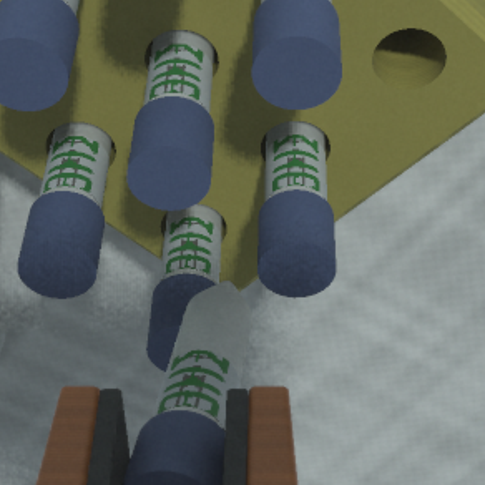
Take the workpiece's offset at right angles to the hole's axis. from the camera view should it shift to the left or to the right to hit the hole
to the right

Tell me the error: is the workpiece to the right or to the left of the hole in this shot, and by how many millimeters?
To the left, 26 millimeters

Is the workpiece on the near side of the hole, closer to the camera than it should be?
No

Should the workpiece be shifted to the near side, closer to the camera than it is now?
Yes

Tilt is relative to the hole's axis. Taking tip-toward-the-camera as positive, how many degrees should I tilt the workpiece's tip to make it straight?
16 degrees

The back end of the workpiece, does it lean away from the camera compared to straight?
No

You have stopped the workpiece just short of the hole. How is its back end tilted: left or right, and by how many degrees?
Left, 4°

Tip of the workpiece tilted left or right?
Right
